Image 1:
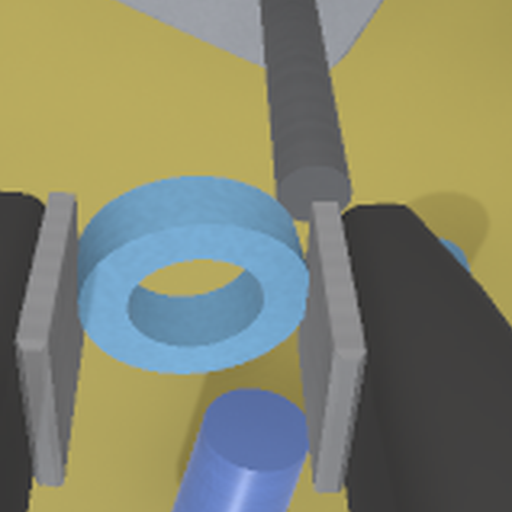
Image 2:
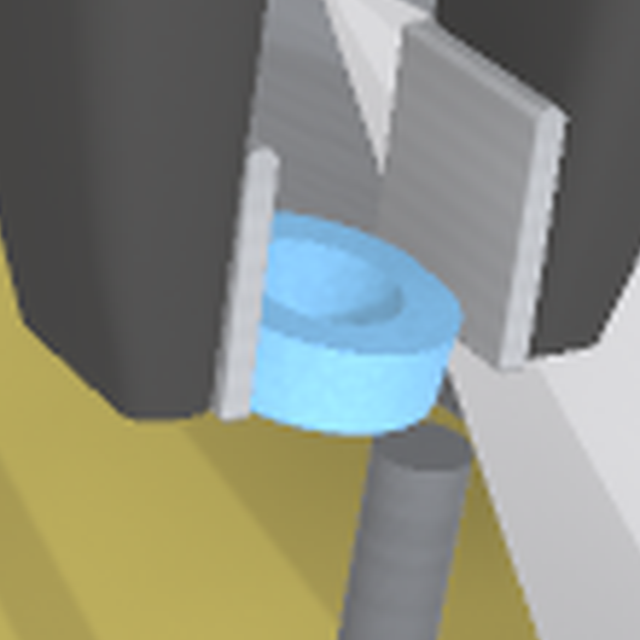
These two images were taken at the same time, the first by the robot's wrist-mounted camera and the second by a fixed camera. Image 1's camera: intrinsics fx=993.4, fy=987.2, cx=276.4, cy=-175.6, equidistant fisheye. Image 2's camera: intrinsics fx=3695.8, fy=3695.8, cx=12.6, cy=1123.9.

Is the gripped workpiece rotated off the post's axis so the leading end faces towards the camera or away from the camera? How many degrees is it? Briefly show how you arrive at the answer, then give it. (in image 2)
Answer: If it were straight, the gripped workpiece would be seen about 62° from end-on
It's seen about 64° from end-on
Its back end leans 64 - 62 = 2° away from the camera, so its leading end points towards the camera
=> towards, 2°

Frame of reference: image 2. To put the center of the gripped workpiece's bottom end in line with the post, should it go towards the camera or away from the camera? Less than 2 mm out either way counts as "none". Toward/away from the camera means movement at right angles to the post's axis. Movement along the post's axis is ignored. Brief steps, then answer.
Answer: Image 2: leading end at (297, 362), post at (422, 446)
Image 1: leading end at (187, 254), post at (314, 194)
Let g be the gap along the axis, d the offset away from image 2's camera, and s the offset to the right in image 2
s ≈ -8.7 mm
In image 2 it looks 3.8 mm out along the axis: 0.88 g + 0.48 d + 0.01 s = 3.8
In image 1 it looks 3.6 mm out along the axis: 0.65 g - 0.53 d + 0.55 s = 3.6
Solving: g = 7.8 mm, d = -6.2 mm
=> away

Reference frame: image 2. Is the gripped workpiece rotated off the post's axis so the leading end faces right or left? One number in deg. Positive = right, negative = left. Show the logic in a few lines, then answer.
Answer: Leading end at (297, 362)
10 mm back along its center line: (343, 216)
If it were straight, that would be at (321, 214)
The difference has a component of 21.8 px right
At about 16.51 px/mm, that's 21.8 / 16.51 = 1.3 mm
Its back end leans asin(1.3 / 10) = 7° that way, so its leading end points left
=> -7
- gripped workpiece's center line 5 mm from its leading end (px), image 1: (195, 299)
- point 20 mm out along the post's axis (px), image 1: (337, 366)
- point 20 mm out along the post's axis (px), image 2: (476, 160)
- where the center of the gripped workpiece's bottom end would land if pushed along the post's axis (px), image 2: (280, 472)
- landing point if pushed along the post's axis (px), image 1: (189, 193)

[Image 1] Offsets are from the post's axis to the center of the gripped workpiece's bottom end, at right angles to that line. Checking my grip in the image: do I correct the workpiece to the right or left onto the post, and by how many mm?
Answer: Right, 10.7 mm

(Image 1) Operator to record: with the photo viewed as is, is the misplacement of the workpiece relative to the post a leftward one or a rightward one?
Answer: Leftward
